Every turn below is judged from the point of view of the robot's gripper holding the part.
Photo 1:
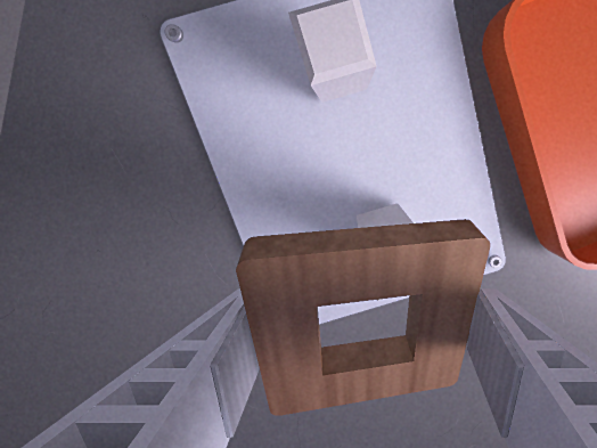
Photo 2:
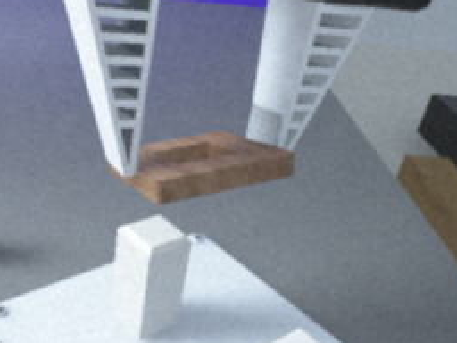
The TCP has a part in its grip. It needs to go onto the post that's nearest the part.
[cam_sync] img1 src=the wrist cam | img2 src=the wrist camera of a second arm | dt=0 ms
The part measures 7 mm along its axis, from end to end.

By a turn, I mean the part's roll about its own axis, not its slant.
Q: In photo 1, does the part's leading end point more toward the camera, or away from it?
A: away

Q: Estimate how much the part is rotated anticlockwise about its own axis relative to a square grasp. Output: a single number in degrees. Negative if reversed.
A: -1

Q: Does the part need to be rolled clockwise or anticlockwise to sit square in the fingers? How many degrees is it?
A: anticlockwise, 1°
